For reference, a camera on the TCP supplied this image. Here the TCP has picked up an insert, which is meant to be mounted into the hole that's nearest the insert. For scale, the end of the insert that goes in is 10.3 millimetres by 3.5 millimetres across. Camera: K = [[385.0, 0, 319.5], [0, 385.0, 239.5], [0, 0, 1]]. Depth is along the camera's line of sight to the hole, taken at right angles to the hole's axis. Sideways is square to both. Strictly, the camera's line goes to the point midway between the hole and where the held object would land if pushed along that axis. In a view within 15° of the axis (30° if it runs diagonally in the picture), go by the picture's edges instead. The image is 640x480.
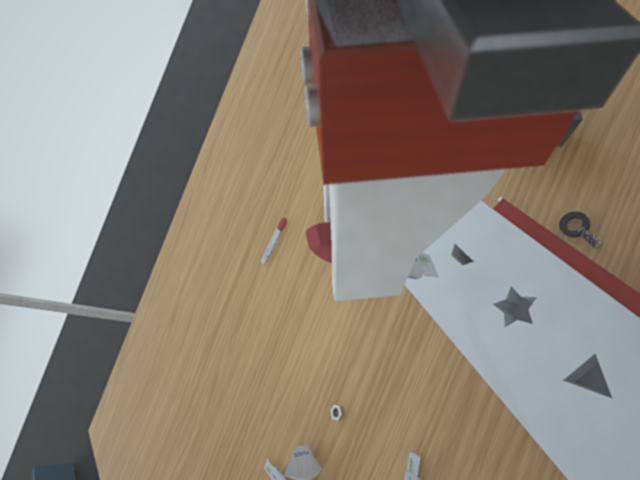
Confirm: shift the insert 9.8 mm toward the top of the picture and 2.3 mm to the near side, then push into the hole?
No. Tilt the insert's rear end 4° toward the top of the picture and 6° to the far side, pivoting on its tip. Twist it 23° counterclockwise, as seen from its rear end. Then make that move, and guide it straight in.
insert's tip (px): x=430, y=268
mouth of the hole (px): x=460, y=256
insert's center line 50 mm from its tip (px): x=357, y=249
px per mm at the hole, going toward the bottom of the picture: 2.4
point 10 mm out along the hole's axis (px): x=448, y=249
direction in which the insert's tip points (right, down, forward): [0.67, 0.17, 0.72]
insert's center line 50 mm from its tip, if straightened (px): x=351, y=232
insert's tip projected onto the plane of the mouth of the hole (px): x=445, y=274
